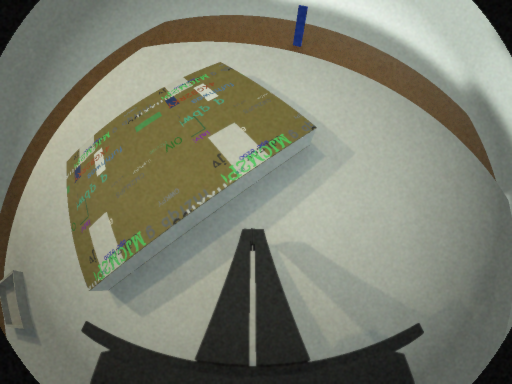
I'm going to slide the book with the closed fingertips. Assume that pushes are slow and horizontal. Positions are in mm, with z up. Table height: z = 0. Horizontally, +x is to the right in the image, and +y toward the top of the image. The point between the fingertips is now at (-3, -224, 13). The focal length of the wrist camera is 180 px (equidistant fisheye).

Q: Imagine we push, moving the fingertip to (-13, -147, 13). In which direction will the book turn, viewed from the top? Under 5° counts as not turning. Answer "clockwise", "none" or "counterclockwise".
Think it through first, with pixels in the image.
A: The push goes from (253, 231) to (241, 132).
In the image, it goes mostly up.
The center of mass is at (160, 147).
The push's line passes right of the center of mass.
Pushing up, right of the center of mass, turns it counterclockwise.
Answer: counterclockwise

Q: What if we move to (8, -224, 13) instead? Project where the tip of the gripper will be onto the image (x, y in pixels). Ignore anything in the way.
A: (271, 231)
